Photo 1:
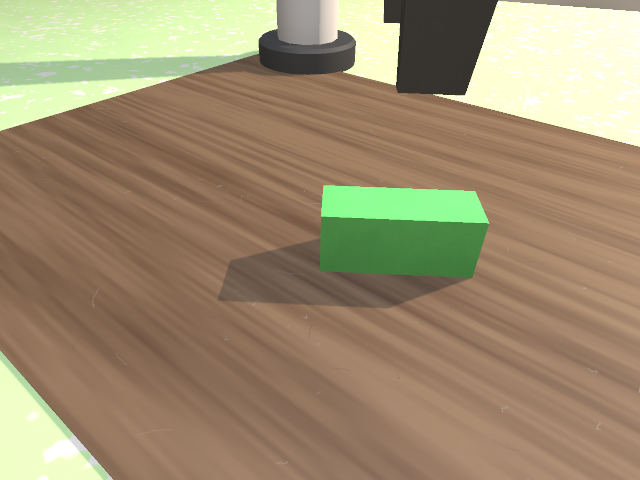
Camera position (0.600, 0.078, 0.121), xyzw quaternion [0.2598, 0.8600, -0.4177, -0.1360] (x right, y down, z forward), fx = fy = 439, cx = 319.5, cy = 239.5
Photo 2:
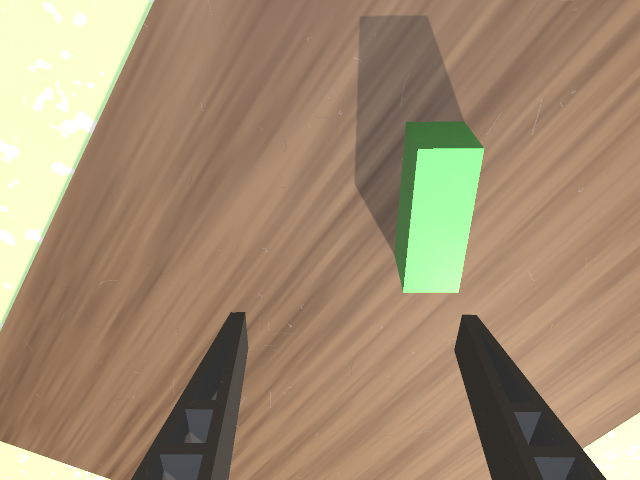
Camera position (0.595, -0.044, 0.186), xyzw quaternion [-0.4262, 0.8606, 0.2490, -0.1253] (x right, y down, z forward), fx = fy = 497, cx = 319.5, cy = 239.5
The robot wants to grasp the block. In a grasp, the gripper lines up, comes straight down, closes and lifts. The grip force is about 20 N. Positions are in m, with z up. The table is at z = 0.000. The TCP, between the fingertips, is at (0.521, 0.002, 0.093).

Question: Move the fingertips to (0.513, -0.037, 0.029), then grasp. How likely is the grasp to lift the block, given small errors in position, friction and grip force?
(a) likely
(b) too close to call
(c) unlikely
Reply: c

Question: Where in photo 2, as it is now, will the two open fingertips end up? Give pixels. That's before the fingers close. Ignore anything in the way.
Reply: (370, 164) and (525, 166)

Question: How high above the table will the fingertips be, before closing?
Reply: 0.029 m

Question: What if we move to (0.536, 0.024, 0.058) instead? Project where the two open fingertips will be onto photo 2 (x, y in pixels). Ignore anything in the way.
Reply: (174, 256) and (344, 258)

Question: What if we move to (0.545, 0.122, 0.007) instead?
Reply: (34, 288) and (152, 289)

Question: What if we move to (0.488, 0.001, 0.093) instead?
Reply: (326, 400) and (516, 402)

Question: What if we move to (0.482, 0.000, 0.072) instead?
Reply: (340, 355) and (505, 356)

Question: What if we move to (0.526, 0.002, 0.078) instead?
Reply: (241, 280) and (435, 282)

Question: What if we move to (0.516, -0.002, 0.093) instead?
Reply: (271, 335) and (480, 337)

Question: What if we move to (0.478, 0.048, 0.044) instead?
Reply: (247, 363) and (379, 364)
